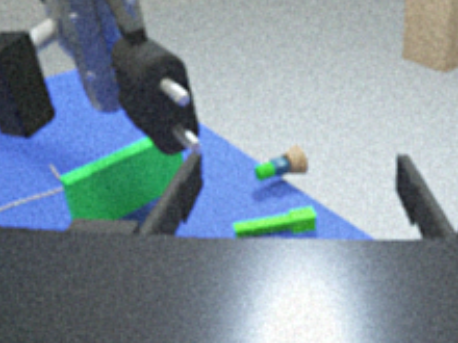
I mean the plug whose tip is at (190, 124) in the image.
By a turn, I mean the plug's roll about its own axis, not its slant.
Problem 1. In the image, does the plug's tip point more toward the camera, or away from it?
toward
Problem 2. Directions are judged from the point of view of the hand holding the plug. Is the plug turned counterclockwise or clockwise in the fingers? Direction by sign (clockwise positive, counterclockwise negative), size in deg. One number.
0
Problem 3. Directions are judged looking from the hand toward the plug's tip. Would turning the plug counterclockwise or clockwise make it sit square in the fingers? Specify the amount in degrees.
0°
